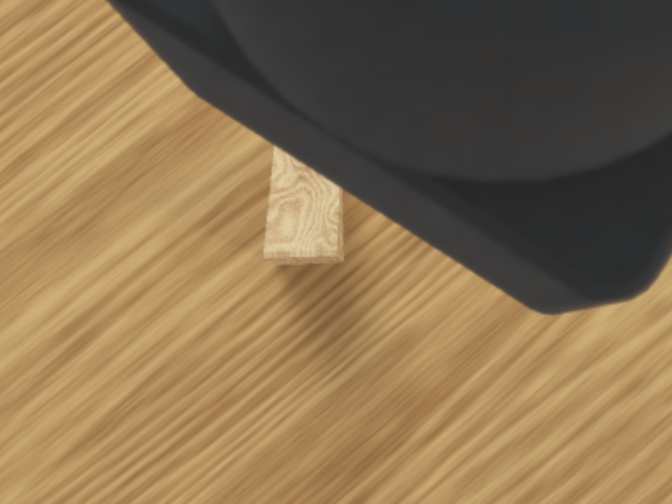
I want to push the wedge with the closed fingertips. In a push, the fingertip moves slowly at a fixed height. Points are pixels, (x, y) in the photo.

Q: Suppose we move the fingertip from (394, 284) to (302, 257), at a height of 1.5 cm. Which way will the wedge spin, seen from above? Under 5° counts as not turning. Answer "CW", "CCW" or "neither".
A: CW
